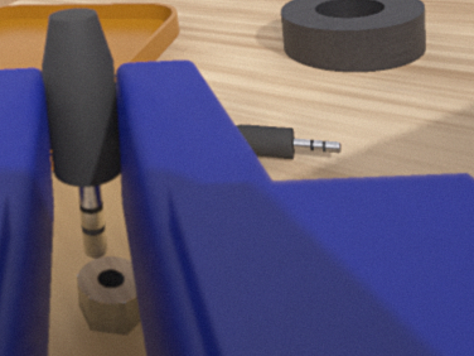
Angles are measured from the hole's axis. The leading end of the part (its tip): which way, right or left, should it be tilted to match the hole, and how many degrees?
Left, 2°
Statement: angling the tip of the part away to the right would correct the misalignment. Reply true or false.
false
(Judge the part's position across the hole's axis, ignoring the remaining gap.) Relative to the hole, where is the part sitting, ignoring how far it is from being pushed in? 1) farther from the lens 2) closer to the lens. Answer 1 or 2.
1
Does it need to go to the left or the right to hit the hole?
right
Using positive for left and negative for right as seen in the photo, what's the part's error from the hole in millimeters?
+2 mm
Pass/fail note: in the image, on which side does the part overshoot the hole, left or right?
Left
